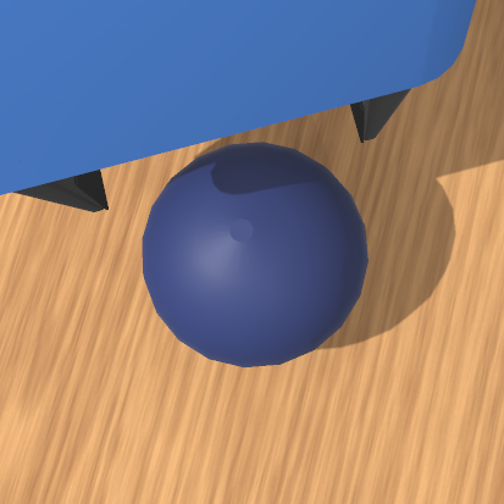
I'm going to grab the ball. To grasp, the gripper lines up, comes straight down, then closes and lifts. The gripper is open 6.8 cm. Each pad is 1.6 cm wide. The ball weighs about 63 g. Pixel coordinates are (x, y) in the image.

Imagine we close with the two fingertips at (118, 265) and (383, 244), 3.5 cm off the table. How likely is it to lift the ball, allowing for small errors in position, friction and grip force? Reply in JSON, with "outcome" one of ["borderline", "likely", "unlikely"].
{"outcome": "likely"}
